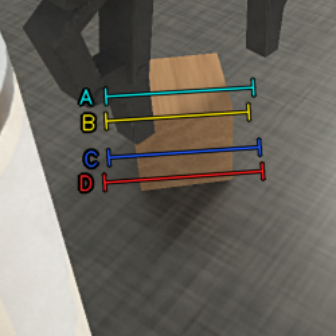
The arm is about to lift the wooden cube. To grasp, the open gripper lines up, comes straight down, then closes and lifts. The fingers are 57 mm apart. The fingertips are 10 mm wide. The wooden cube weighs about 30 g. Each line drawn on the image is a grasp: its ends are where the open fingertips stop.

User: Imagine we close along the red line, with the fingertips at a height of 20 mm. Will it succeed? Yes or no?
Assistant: No
